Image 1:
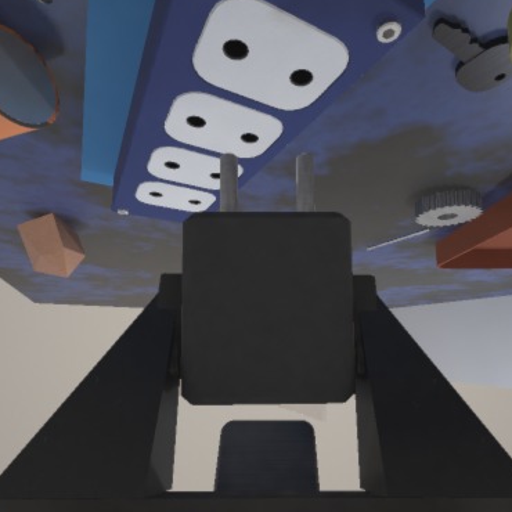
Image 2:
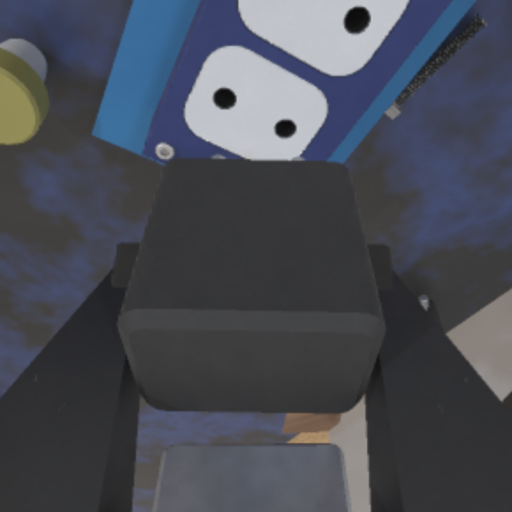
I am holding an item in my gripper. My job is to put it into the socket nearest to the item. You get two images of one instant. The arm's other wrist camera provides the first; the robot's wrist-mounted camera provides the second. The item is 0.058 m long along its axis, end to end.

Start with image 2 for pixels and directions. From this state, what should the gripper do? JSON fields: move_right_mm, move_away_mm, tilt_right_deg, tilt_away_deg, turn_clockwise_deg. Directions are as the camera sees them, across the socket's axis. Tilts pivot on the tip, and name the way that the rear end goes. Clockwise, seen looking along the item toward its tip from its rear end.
{"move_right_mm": -0.6, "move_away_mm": 1.4, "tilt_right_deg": 1, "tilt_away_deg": 3, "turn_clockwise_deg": 28}
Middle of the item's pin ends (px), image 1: [266, 155]
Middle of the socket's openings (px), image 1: [270, 64]
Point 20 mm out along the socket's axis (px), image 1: [269, 137]
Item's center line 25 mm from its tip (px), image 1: [267, 254]
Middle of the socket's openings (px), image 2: [255, 114]
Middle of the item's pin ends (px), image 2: [257, 162]
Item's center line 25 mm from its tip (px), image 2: [255, 230]
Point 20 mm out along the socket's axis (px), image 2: [255, 157]
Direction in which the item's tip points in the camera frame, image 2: [0.01, -0.71, 0.71]
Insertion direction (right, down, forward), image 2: [-0.01, -0.75, 0.67]
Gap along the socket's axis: 24 mm
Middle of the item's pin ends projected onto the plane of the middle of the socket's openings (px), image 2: [258, 109]
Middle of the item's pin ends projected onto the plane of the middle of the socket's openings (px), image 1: [267, 68]
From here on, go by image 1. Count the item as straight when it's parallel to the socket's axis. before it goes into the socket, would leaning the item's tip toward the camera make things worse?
yes
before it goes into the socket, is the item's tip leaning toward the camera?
yes
